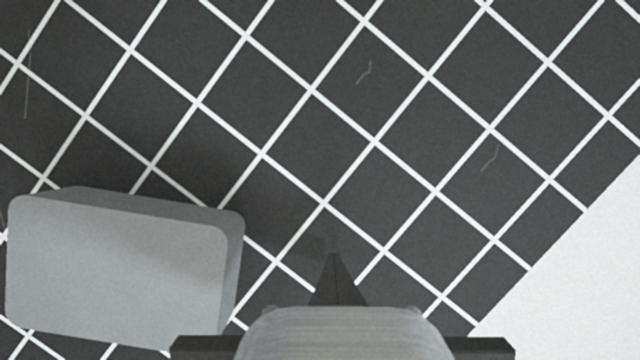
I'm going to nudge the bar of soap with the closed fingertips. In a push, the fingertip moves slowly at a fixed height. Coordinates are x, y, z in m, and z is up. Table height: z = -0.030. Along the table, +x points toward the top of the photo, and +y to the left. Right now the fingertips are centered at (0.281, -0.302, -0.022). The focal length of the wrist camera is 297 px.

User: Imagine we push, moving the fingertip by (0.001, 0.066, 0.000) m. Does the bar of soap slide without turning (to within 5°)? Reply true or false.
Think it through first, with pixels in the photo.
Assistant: The push goes from (333, 262) to (192, 260).
In the photo, it goes mostly left.
The center of mass is at (134, 265). Projected to the push's height, it's at (141, 260).
The push's line passes through the center of mass.
Pushing left, through the center of mass, slides it with almost no turn.
Answer: true
